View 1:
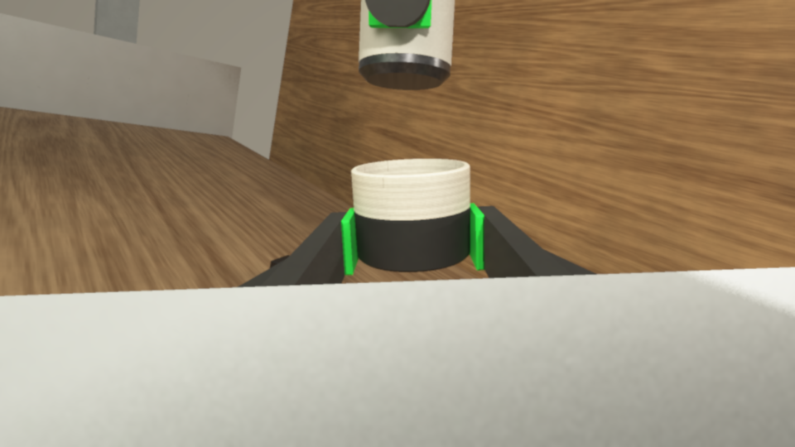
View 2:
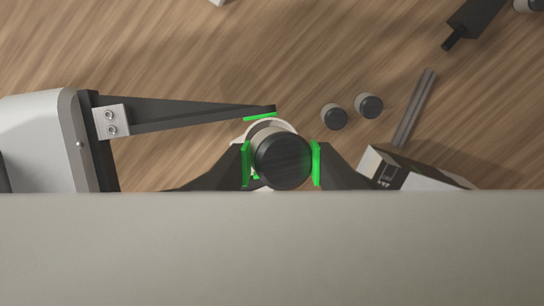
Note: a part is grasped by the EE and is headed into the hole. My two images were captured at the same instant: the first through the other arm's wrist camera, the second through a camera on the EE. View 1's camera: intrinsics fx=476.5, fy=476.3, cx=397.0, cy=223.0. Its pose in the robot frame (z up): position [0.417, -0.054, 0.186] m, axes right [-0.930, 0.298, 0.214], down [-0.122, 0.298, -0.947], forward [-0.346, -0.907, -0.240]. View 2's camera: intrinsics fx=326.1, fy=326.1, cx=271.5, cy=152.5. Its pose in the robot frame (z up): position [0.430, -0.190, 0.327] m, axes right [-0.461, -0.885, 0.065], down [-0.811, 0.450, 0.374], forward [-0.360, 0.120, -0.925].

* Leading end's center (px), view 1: [404, 82]
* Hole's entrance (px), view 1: [410, 166]
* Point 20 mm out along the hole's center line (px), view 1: [407, 86]
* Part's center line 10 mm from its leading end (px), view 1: [406, 41]
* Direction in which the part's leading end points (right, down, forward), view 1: [-0.05, 1.00, 0.07]
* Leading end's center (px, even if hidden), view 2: [271, 150]
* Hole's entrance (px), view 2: [271, 147]
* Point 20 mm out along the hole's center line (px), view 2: [271, 152]
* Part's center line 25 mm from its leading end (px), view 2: [285, 162]
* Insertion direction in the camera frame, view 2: [-0.01, -0.13, 0.99]
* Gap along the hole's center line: 21.1 mm
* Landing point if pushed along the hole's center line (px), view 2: [271, 145]
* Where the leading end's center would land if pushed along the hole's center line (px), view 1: [407, 166]
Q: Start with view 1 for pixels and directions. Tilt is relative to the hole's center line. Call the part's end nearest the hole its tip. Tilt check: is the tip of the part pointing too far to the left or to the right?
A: left
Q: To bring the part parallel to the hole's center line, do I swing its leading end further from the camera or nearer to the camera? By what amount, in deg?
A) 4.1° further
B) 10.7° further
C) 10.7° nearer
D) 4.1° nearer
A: B
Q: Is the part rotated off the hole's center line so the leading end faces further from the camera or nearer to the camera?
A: Nearer
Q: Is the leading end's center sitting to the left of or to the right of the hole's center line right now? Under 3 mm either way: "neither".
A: neither
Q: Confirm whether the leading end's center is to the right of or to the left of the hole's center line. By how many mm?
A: Left, 0.7 mm
